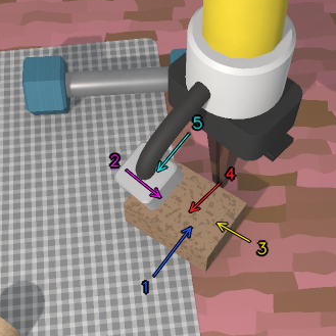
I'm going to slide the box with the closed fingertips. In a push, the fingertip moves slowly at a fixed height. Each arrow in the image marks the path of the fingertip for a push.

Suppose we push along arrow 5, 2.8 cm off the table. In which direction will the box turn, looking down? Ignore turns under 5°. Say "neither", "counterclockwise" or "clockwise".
counterclockwise

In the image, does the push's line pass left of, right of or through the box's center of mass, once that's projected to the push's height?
Left of it

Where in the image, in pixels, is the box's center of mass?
(184, 212)

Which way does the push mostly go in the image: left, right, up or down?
down
